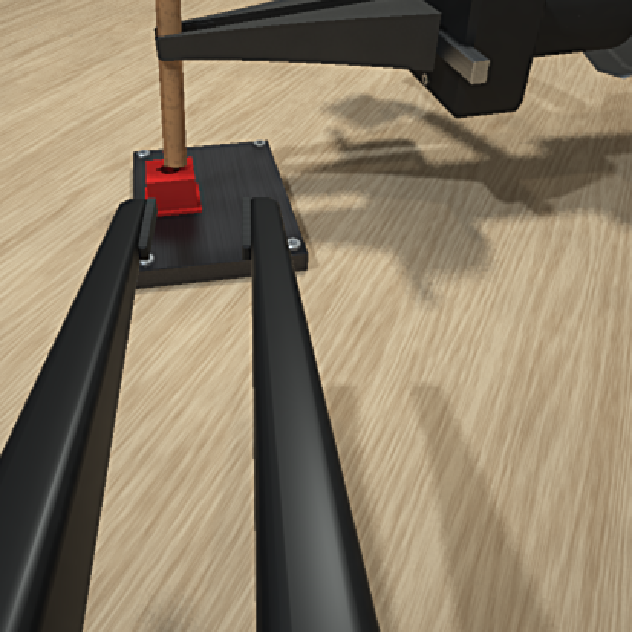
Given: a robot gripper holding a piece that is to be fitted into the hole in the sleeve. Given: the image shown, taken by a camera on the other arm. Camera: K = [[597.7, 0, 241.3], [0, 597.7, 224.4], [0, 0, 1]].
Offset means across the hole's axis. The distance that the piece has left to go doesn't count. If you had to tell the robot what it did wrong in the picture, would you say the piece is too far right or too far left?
I'd say it's too far right.
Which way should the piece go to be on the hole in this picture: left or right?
left
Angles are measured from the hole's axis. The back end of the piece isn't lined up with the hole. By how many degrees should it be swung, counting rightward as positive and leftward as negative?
-3°
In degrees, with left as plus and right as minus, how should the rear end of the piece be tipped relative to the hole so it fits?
+3°
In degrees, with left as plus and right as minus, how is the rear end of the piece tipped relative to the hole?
-3°
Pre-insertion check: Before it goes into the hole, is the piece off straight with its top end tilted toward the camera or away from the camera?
Its top end is tilted 16° away from the camera.
